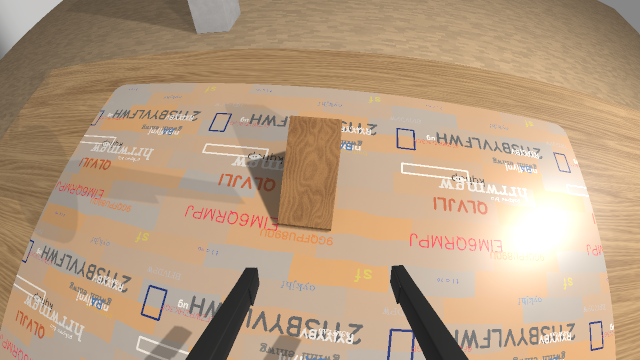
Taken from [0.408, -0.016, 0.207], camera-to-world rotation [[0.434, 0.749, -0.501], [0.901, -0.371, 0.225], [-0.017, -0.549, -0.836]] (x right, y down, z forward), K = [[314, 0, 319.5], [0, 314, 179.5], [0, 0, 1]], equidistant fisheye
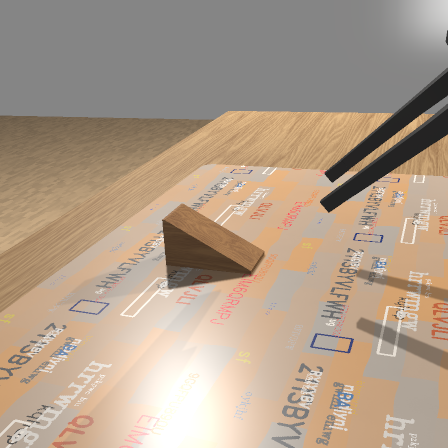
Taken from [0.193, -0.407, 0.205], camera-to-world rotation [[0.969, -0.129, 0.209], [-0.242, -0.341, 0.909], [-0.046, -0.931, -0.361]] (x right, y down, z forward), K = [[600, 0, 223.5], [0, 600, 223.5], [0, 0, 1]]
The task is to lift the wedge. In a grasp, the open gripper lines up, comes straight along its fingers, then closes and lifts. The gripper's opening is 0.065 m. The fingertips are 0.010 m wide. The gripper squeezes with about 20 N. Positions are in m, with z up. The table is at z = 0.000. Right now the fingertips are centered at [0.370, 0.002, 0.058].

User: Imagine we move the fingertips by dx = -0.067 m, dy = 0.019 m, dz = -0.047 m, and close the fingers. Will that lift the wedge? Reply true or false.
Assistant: true

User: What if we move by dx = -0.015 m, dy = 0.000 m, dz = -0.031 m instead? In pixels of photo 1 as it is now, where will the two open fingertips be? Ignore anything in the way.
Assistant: [259, 268] and [368, 267]

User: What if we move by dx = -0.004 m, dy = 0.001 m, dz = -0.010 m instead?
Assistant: [260, 274] and [384, 272]
